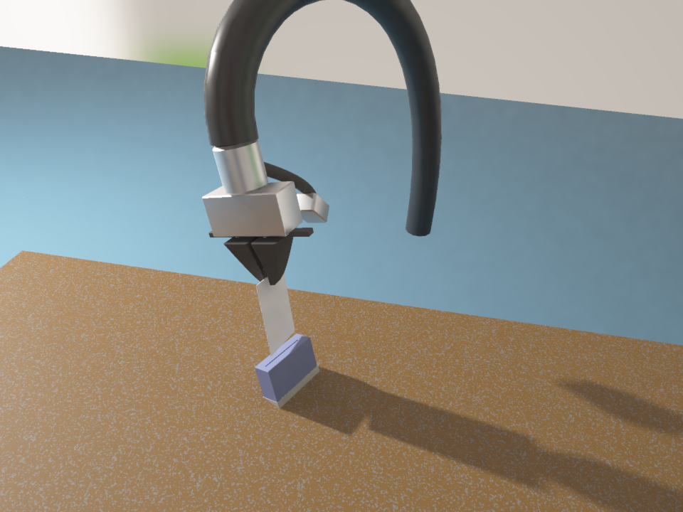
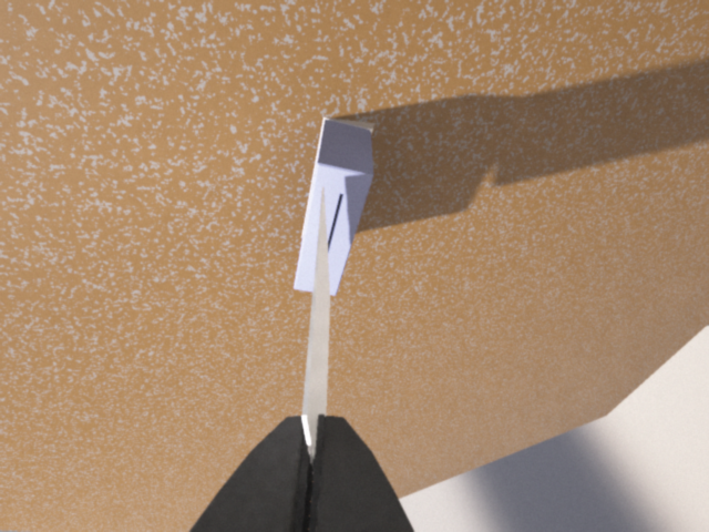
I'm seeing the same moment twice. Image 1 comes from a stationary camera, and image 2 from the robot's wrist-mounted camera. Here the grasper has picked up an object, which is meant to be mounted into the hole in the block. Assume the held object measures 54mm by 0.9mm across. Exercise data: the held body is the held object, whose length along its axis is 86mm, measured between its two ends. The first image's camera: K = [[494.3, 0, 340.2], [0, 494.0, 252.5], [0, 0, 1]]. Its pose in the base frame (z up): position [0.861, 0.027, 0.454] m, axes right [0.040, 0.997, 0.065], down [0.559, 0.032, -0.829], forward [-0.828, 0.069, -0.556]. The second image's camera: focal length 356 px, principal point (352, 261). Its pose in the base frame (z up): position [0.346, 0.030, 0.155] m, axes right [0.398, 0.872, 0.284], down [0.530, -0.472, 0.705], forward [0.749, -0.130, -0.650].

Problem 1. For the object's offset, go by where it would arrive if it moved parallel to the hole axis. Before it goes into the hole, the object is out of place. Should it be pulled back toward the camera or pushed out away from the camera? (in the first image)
Pulled back
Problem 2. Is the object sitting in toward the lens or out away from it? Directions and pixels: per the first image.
out
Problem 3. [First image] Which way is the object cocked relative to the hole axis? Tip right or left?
left
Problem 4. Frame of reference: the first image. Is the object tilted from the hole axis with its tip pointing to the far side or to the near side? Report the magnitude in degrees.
1° to the near side
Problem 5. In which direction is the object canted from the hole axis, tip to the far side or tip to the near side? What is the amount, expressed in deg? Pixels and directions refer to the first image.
1° to the near side
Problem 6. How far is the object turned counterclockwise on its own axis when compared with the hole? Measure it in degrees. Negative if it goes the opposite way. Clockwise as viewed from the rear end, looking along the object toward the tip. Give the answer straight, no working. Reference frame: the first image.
13
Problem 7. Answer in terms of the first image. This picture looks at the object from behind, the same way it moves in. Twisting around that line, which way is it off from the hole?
Counterclockwise.
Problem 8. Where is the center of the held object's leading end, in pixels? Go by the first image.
(283, 343)
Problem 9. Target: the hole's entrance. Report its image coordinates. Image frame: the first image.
(282, 352)
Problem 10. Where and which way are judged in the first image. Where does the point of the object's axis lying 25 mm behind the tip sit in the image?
(279, 324)
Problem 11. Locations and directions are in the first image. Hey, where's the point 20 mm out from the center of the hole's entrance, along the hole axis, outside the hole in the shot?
(278, 338)
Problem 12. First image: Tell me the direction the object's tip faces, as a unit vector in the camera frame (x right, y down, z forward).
[0.13, 0.92, 0.36]
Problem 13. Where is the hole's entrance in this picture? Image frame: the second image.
(328, 245)
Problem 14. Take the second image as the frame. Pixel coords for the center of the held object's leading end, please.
(326, 245)
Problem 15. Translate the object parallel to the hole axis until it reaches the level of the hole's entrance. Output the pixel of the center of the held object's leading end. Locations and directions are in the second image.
(327, 232)
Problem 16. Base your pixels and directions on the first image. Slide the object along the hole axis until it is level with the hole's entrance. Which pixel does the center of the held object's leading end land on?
(285, 349)
